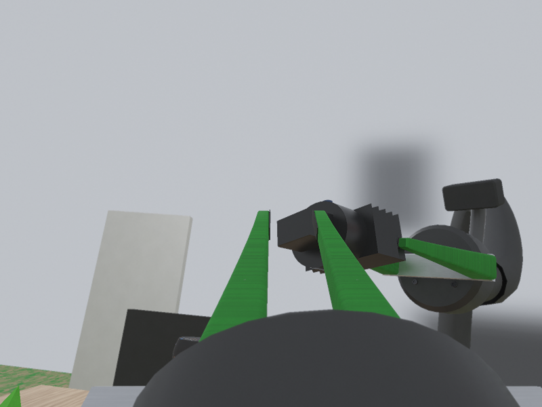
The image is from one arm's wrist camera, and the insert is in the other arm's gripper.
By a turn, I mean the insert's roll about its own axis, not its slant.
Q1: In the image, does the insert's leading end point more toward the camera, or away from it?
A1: Toward
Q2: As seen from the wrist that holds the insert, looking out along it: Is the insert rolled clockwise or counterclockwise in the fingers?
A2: Clockwise
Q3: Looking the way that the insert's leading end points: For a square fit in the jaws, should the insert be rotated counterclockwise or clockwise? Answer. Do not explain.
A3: Counterclockwise
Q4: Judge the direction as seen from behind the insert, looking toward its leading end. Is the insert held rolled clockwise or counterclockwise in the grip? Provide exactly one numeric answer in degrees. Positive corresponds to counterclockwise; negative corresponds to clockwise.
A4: -12.2
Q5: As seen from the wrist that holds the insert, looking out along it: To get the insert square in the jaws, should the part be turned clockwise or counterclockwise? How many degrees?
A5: Counterclockwise, 12.2 degrees
